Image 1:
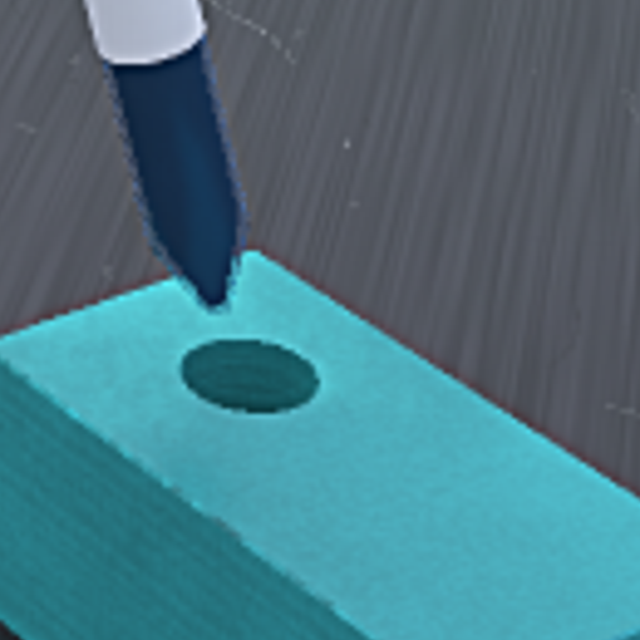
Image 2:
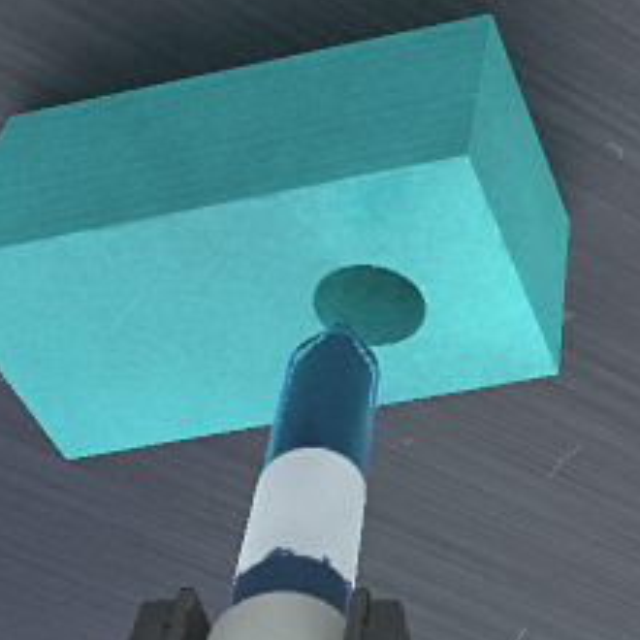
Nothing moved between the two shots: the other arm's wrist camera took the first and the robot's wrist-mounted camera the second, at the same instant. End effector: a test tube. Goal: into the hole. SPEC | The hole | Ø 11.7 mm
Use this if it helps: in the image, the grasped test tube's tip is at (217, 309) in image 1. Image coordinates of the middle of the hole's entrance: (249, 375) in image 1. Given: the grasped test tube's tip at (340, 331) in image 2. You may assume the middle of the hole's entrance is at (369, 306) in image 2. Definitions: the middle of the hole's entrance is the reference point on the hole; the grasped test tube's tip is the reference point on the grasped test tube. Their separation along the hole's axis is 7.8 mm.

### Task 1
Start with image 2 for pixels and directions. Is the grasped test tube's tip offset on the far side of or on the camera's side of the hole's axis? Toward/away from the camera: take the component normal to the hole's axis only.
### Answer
Camera's side

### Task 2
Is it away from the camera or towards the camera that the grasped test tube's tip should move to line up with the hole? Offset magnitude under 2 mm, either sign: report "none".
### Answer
Away

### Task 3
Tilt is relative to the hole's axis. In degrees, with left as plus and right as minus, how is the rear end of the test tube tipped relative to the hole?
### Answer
-2°

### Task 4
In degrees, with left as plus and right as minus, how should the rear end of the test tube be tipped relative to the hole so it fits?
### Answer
+2°

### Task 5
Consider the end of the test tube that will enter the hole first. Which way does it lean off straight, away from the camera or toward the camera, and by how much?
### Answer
Away from the camera, 17°

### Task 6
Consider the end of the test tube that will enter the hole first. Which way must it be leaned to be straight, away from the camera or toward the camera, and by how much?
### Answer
Toward the camera, 17°
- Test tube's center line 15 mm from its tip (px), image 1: (179, 152)
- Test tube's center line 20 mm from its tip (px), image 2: (318, 452)
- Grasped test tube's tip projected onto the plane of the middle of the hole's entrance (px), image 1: (208, 389)
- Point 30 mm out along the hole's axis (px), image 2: (312, 557)
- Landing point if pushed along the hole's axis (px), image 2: (354, 275)

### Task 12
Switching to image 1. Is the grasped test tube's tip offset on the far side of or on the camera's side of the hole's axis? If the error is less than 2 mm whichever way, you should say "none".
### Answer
Camera's side

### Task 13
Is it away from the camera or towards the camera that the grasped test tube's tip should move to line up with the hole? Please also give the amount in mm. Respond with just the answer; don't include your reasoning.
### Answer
3.1 mm away
